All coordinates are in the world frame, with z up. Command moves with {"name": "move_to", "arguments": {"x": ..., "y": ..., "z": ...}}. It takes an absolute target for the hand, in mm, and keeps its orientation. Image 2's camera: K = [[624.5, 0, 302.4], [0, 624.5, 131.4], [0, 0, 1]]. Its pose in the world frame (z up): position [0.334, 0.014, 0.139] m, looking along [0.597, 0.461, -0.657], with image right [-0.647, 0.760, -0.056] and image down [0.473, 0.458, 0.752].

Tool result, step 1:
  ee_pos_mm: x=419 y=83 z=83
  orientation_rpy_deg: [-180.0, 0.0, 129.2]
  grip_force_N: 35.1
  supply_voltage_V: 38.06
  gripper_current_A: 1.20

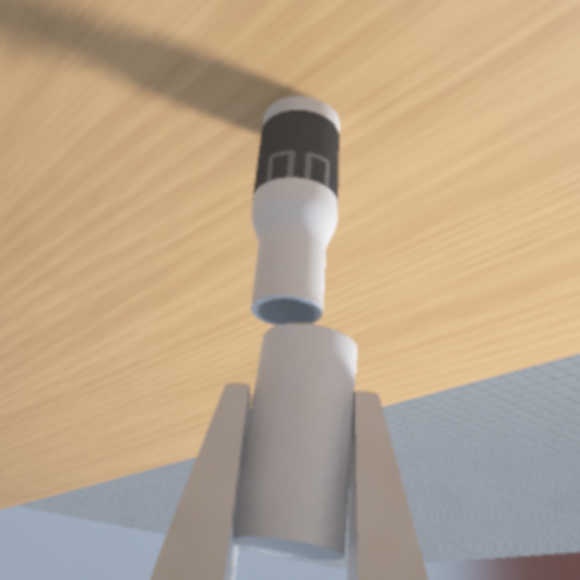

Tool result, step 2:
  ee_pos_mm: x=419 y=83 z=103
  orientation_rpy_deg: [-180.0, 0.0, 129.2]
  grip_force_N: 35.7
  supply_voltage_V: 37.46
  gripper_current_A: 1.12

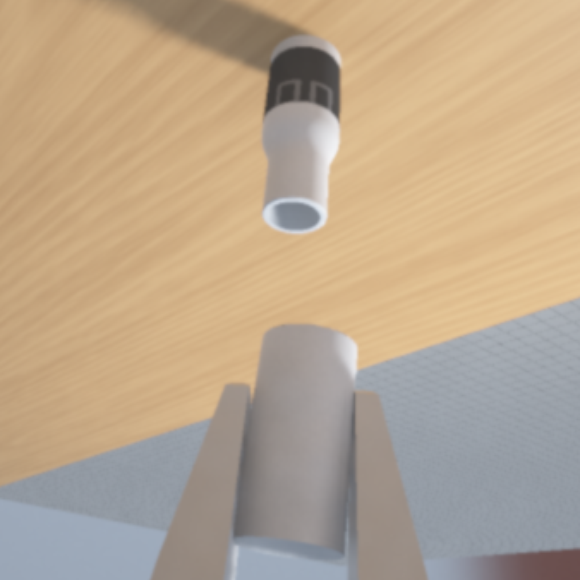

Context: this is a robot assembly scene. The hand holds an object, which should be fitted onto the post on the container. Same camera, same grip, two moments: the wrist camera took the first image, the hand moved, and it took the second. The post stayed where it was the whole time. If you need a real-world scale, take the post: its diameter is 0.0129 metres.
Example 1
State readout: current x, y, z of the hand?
x=419 y=83 z=103
